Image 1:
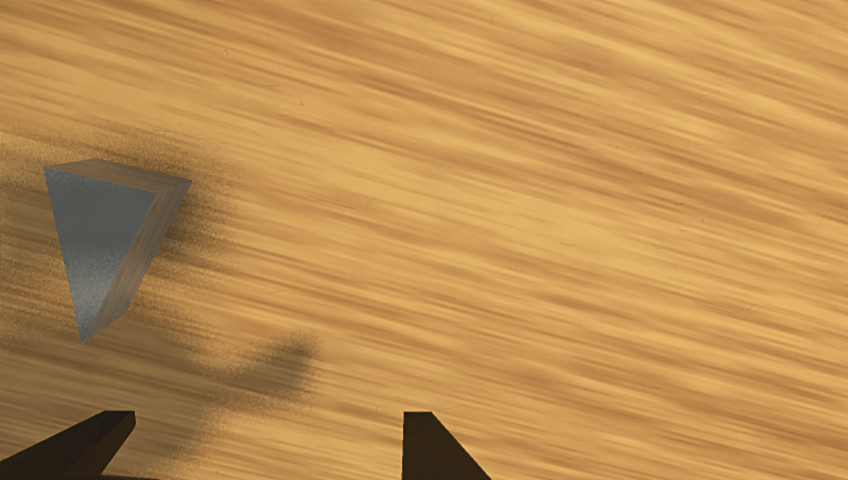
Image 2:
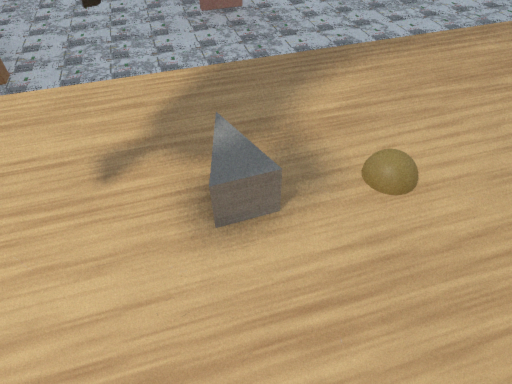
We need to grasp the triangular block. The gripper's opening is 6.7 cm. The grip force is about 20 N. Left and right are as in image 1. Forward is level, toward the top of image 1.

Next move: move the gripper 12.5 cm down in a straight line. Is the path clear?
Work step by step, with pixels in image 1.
Path of the gripper's tip: (270, 417) to (335, 272)
Height above the table: 11.4 cm to -1.1 cm
After 11.5 cm, a finger hits the table at (407, 283).
Answer: No.
